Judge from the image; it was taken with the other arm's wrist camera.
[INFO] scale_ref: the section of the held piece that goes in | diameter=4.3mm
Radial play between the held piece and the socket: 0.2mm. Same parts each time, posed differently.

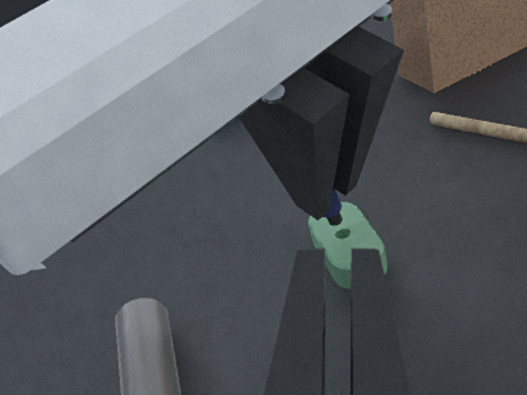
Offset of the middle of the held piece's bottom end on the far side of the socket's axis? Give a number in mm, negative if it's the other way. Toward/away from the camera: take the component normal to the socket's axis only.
+1.1

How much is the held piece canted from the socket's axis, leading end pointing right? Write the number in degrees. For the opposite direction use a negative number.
+8.0

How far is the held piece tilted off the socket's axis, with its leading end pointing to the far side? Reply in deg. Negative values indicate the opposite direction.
+5.8
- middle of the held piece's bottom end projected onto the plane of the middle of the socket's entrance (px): (338, 232)

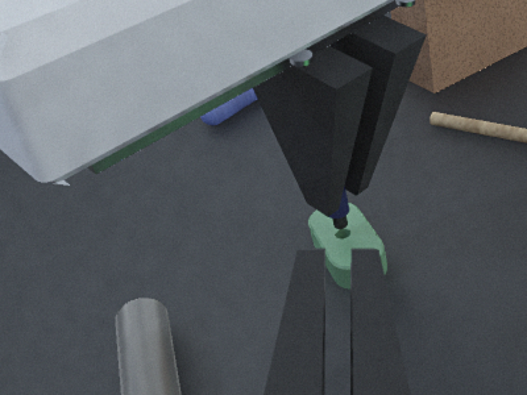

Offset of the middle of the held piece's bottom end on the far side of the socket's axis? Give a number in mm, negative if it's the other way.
0.0

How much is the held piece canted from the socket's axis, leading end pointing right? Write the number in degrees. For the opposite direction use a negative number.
0.0

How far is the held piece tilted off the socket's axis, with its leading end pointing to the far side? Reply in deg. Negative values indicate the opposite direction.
0.0
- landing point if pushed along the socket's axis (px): (342, 233)
